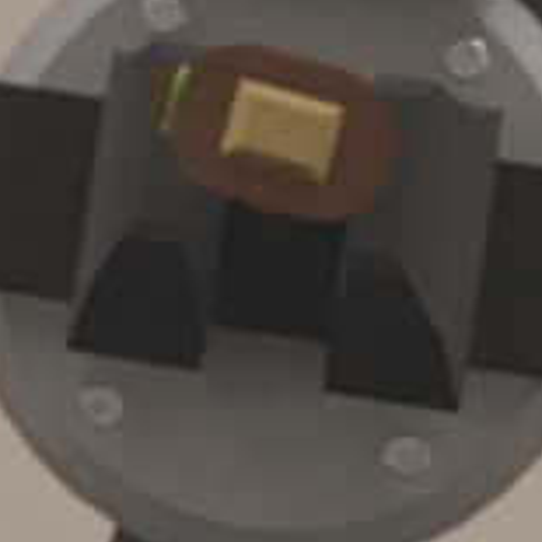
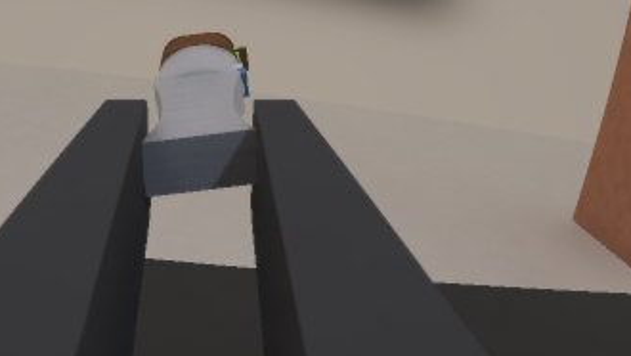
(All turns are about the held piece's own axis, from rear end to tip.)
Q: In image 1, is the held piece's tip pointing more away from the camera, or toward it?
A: Toward
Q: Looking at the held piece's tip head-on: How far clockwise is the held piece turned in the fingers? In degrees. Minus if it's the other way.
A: 7
